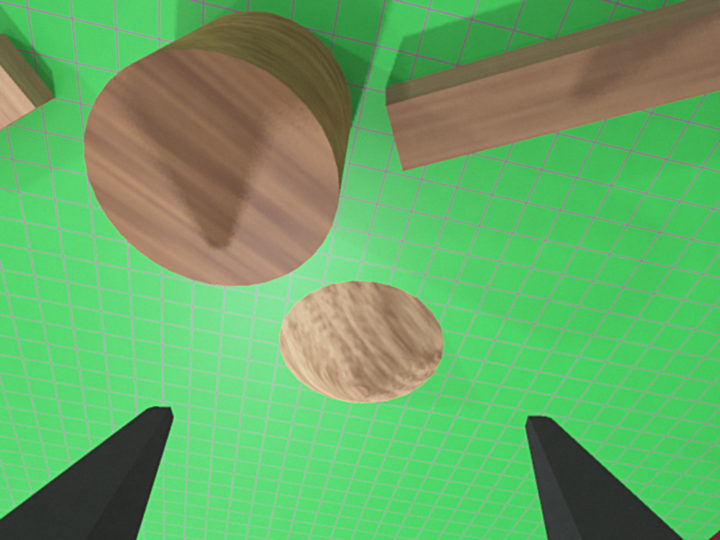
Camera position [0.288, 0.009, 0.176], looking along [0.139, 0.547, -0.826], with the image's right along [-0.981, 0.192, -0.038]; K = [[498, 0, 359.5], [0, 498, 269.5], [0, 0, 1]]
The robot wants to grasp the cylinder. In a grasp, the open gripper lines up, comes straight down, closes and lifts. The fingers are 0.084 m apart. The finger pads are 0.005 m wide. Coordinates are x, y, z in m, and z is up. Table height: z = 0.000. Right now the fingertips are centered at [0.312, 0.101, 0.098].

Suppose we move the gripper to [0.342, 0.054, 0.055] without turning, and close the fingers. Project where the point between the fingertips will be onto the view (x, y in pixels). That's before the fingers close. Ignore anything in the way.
[209, 180]

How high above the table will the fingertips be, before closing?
0.055 m

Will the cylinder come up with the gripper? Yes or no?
Yes
